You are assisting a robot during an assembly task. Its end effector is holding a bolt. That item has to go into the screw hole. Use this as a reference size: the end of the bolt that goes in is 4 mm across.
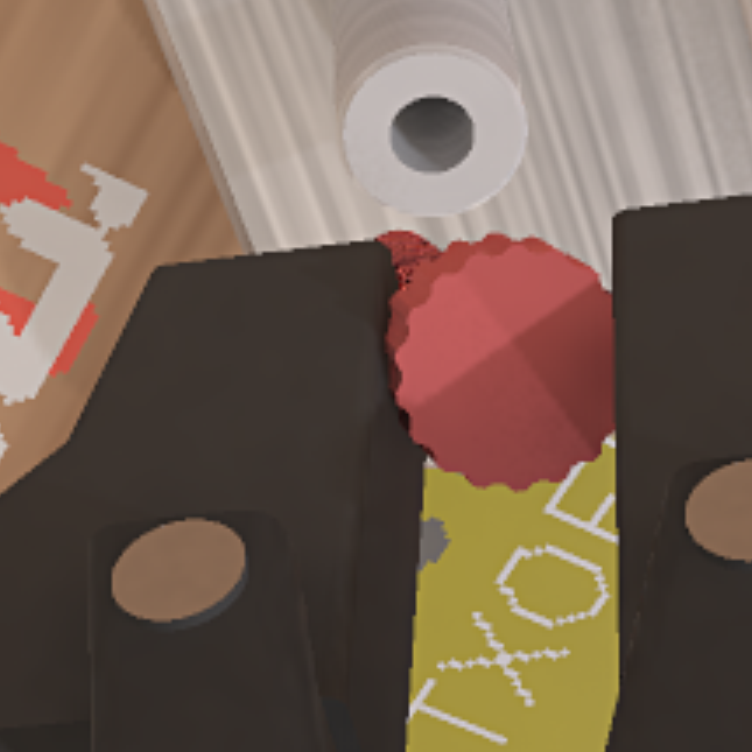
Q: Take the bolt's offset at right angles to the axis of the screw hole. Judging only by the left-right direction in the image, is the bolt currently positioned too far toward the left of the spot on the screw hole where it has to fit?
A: Yes
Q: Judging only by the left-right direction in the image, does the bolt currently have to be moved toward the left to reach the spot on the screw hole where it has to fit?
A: No
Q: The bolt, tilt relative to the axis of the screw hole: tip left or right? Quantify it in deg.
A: Left, 10.5°
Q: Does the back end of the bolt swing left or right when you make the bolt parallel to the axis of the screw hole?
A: Left
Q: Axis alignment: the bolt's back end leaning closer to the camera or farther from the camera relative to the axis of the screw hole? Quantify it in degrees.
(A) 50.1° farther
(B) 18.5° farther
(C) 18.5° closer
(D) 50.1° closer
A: C
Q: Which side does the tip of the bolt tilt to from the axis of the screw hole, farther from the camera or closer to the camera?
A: Farther
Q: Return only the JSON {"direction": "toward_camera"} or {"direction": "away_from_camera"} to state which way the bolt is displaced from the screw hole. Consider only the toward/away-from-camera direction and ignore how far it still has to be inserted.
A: {"direction": "toward_camera"}
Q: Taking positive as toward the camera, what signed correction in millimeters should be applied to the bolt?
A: -1.4 mm
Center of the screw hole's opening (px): [432, 135]
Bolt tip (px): [397, 269]
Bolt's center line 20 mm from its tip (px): [490, 347]
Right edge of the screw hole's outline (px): [474, 131]
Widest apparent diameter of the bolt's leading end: 81 px
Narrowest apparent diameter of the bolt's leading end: 78 px
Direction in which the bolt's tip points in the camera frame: [-0.22, -0.17, 0.96]
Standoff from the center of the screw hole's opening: 17.3 mm
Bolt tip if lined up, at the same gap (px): [448, 290]
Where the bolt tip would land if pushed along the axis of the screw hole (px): [386, 116]
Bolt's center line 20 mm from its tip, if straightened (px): [414, 503]
